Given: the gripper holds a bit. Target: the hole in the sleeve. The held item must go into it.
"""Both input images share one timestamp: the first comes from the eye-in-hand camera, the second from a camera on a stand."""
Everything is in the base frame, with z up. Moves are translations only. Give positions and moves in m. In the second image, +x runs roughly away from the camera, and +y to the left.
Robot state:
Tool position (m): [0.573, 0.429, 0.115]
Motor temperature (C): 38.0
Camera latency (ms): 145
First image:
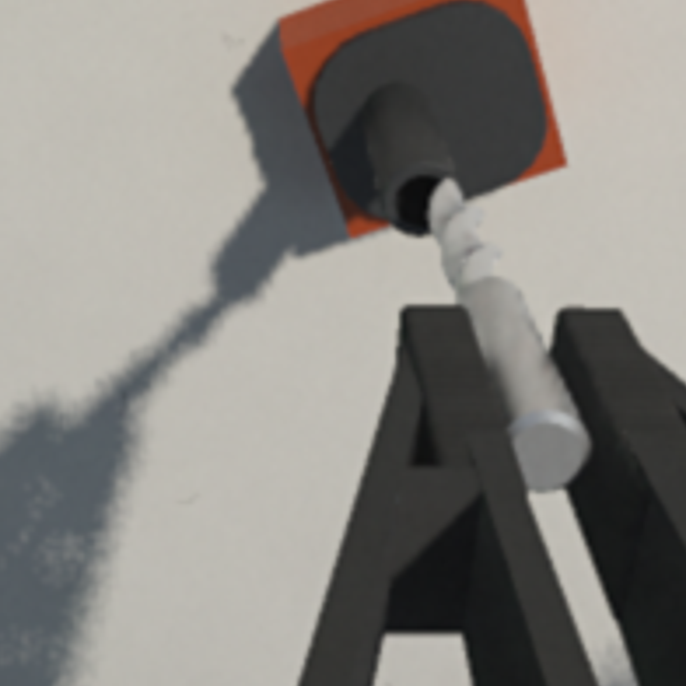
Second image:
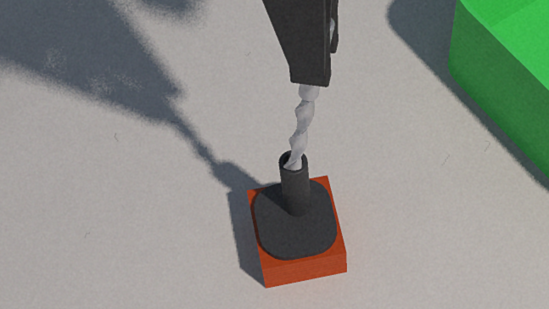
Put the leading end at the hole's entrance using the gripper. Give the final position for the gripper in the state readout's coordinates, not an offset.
[0.577, 0.429, 0.113]
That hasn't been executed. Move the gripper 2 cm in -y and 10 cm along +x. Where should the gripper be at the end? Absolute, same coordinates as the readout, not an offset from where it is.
[0.673, 0.409, 0.115]
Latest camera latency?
145 ms
